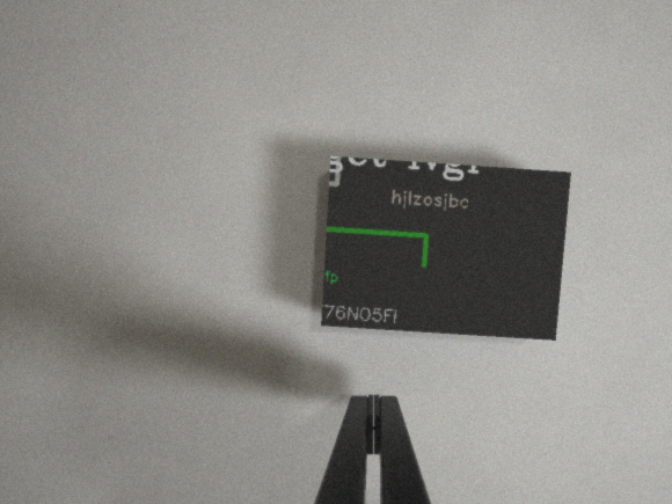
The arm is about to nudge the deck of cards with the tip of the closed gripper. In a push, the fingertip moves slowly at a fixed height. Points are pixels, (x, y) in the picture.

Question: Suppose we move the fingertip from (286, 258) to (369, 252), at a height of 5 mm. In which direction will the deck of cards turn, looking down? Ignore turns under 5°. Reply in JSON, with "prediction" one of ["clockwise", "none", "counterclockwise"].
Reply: {"prediction": "none"}
